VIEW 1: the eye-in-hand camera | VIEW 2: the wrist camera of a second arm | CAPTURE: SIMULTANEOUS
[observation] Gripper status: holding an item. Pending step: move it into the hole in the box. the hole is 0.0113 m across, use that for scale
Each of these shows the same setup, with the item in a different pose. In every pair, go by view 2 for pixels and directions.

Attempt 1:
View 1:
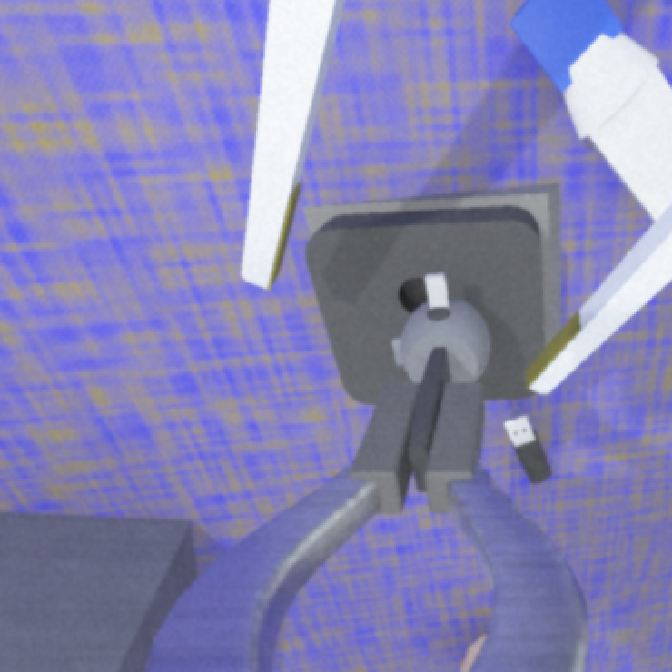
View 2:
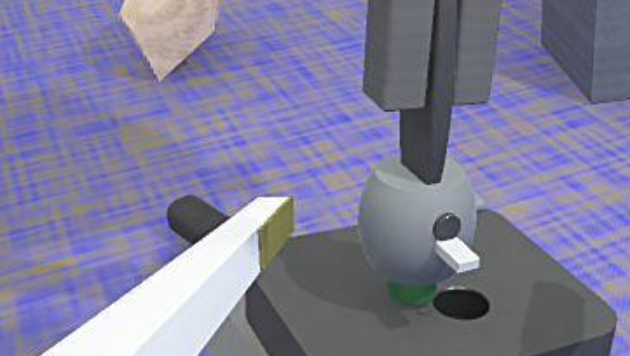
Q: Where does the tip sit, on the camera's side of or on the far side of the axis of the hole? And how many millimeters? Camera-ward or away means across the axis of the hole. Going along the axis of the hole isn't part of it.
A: 0.4 mm to the camera's side
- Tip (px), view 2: [412, 292]
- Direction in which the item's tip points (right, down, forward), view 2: [-0.09, 0.87, 0.48]

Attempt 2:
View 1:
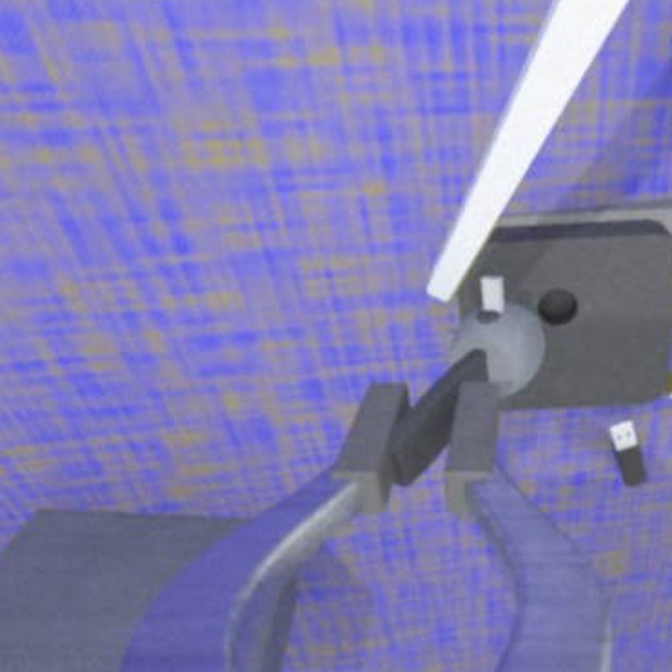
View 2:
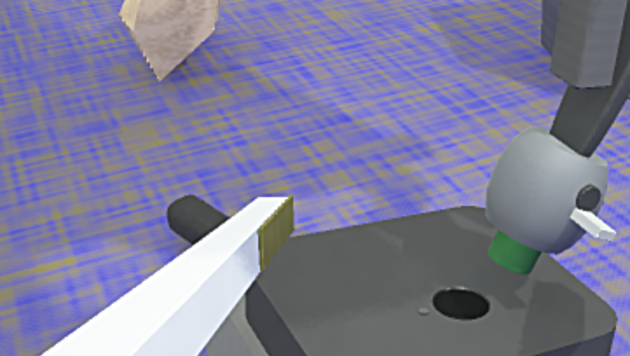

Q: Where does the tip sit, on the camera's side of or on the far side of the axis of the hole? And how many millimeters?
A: 5.7 mm to the far side
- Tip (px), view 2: [508, 262]
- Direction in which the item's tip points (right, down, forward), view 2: [-0.43, 0.86, 0.27]

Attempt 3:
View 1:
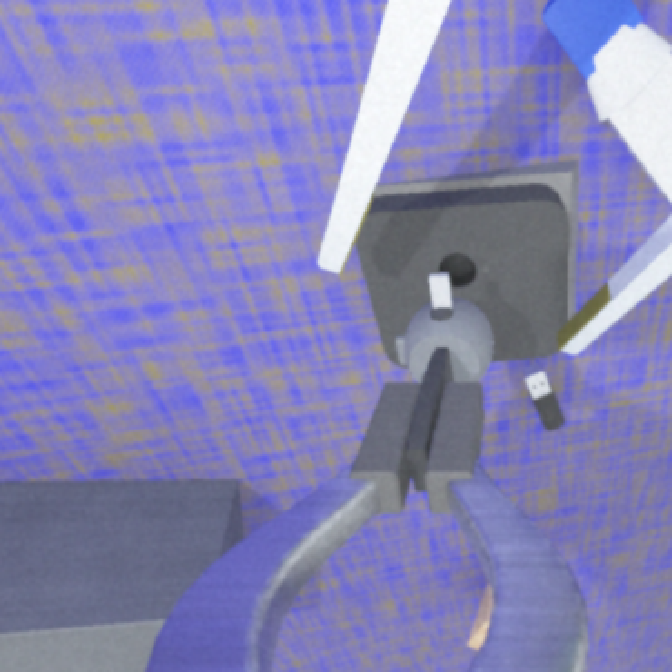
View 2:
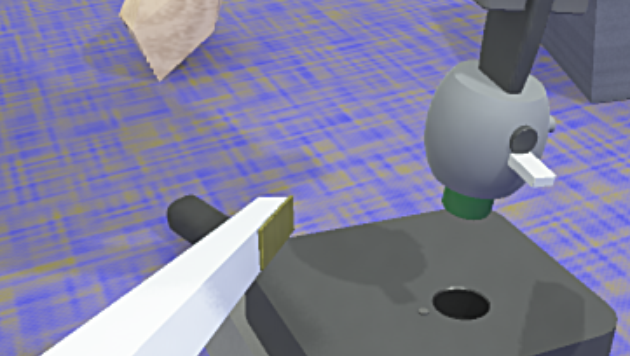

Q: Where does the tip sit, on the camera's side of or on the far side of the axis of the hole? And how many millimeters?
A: 2.4 mm to the far side
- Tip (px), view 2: [466, 206]
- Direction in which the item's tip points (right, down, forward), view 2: [-0.23, 0.83, 0.51]

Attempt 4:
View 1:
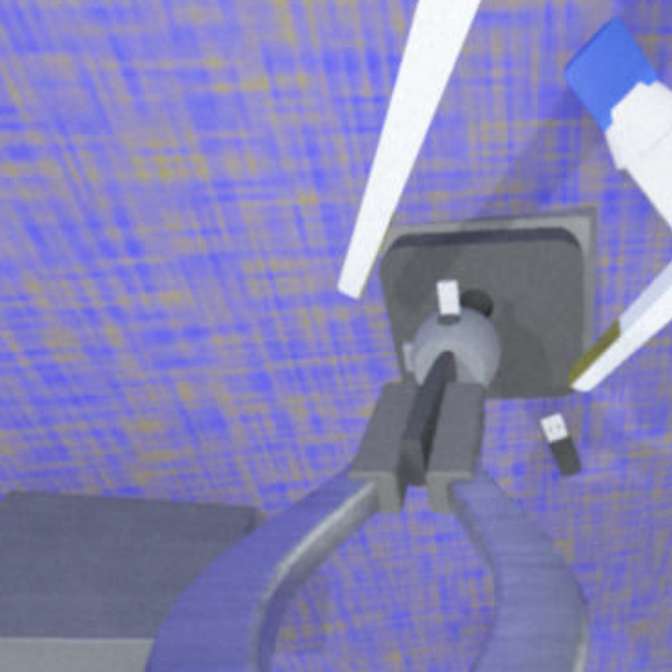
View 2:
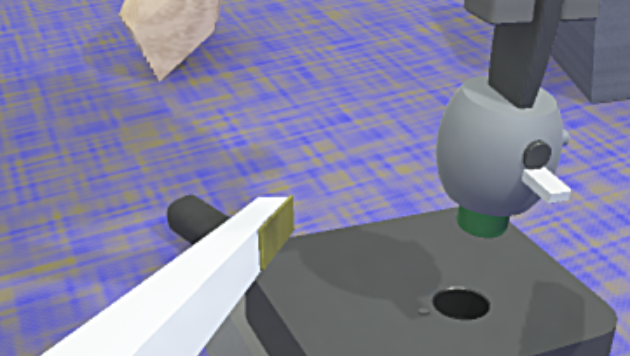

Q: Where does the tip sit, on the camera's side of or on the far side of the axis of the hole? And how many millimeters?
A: 1.6 mm to the camera's side
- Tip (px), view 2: [481, 224]
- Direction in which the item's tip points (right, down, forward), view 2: [-0.18, 0.84, 0.51]

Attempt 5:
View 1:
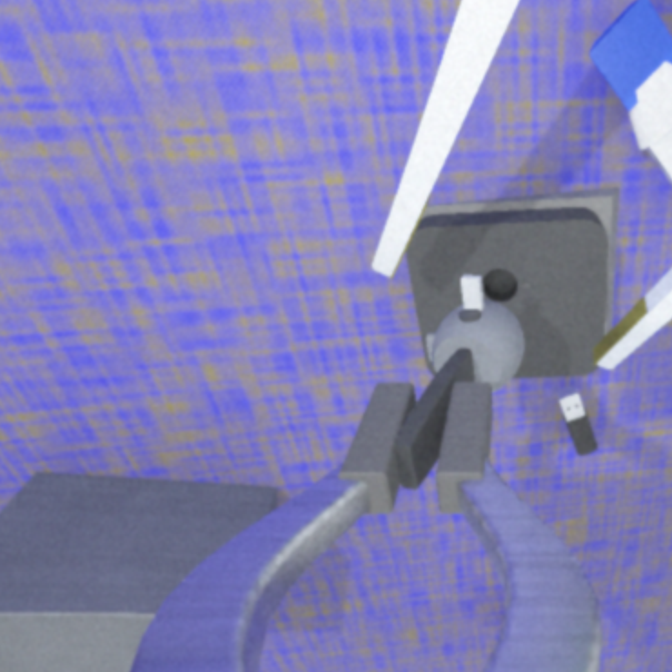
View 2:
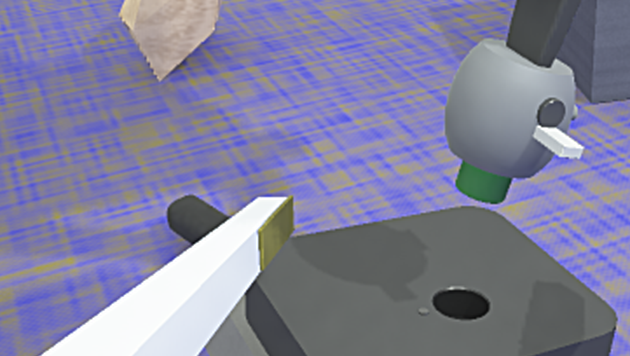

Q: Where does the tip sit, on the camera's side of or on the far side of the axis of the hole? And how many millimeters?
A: 1.5 mm to the camera's side
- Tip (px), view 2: [479, 192]
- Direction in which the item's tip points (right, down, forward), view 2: [-0.31, 0.87, 0.37]
